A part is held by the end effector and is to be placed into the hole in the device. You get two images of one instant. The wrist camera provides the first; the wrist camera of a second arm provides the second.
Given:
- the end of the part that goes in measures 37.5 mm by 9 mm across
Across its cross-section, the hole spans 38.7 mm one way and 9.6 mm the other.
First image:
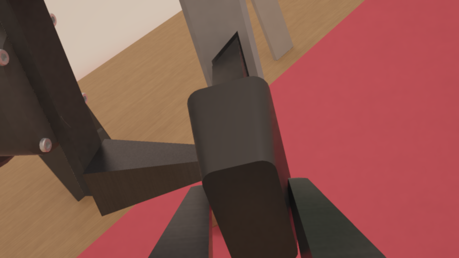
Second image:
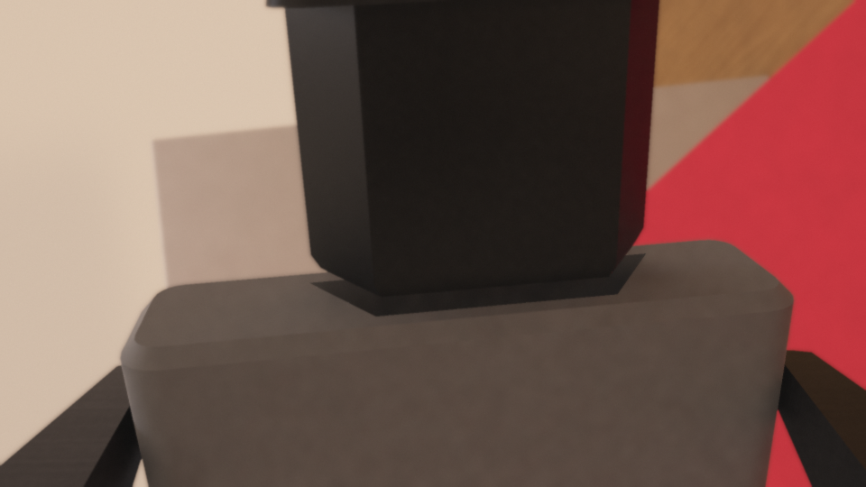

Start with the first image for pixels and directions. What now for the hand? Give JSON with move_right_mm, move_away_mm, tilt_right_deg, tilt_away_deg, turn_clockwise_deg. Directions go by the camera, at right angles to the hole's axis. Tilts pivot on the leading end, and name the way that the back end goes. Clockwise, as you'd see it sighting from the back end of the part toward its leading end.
{"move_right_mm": 0.2, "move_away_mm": 0.1, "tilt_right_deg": 0, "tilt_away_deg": 0, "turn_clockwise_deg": 0}
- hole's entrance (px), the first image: [237, 93]
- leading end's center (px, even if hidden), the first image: [237, 96]
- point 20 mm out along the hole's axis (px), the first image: [242, 129]
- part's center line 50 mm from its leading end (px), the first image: [252, 216]
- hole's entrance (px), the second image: [489, 285]
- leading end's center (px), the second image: [488, 270]
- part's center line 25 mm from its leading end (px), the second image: [485, 27]
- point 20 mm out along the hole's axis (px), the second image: [487, 100]
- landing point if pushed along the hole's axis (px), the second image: [488, 286]
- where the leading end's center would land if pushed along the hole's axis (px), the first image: [237, 93]
